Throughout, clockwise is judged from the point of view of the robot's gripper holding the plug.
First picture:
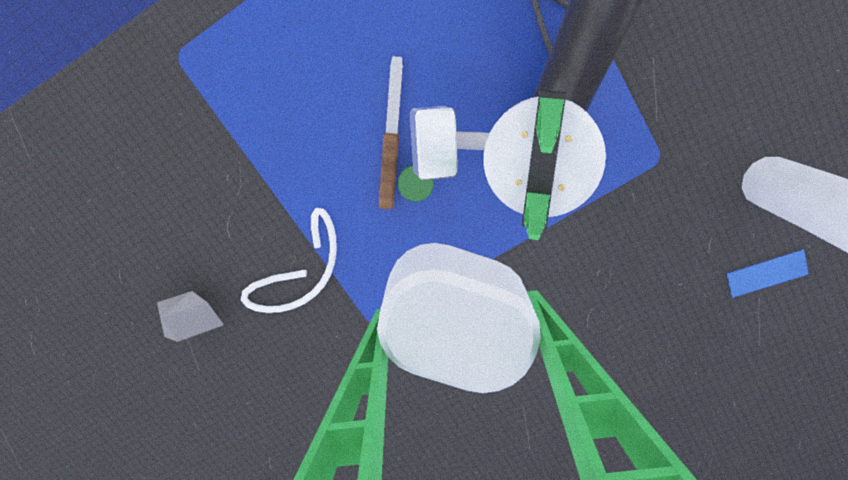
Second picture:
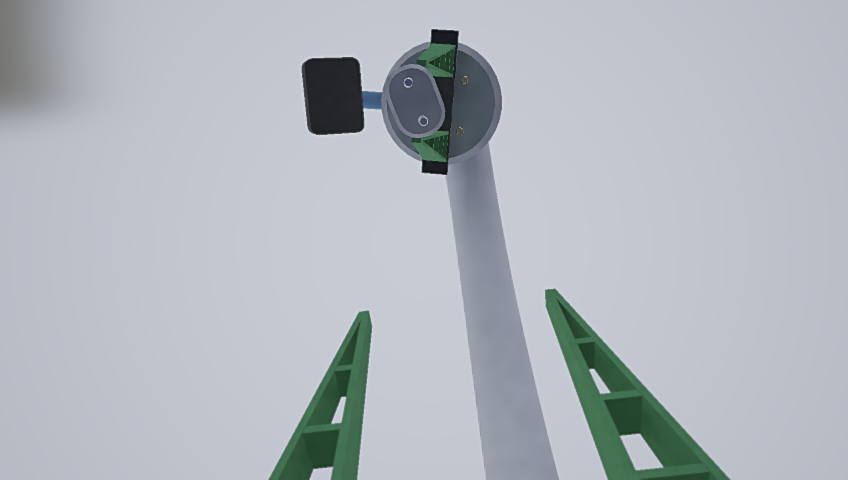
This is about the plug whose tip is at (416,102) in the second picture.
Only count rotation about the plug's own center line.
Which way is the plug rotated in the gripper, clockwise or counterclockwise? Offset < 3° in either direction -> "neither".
clockwise
